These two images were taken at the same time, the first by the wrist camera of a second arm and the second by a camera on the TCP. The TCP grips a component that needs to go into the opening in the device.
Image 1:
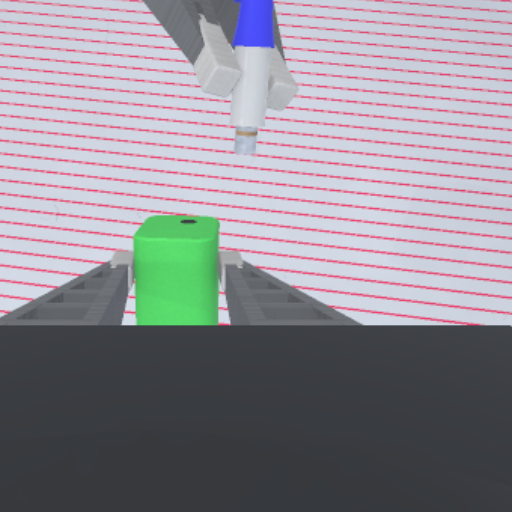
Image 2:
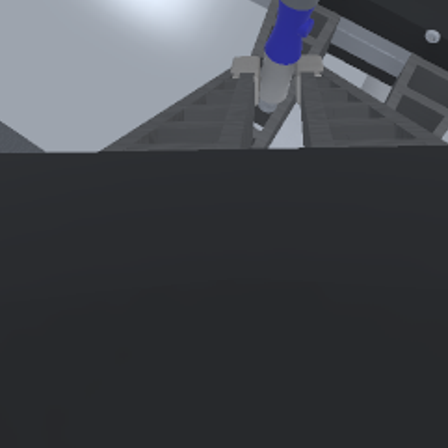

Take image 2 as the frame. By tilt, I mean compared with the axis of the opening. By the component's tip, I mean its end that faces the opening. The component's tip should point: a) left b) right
a
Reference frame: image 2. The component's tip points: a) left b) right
b
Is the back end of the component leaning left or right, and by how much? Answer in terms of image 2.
Left, 2.8°
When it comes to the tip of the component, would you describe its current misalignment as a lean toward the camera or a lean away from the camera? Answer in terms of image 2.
Toward
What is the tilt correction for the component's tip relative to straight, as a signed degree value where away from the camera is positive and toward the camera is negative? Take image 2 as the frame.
+2.2°
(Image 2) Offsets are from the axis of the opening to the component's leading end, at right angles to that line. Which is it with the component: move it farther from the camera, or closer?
Move it closer to the camera, 46.0 mm.
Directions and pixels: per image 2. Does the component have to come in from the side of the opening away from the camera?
Yes
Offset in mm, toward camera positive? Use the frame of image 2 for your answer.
-46.0 mm
